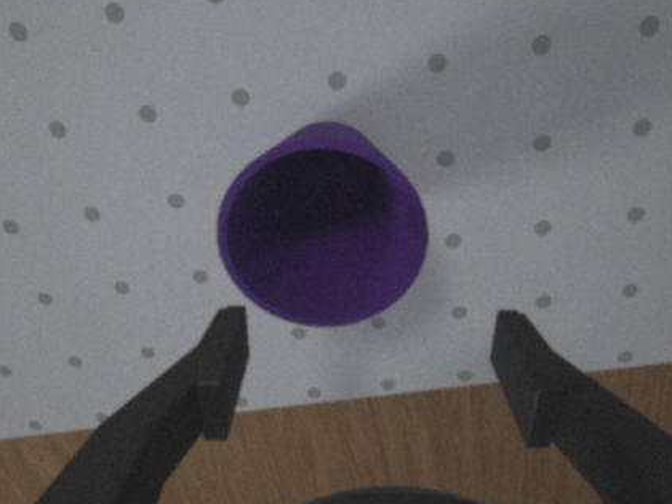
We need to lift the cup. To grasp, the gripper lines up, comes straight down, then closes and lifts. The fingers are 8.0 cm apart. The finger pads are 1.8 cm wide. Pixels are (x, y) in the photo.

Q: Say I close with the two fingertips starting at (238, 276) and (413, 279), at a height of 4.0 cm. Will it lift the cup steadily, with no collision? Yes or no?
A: No
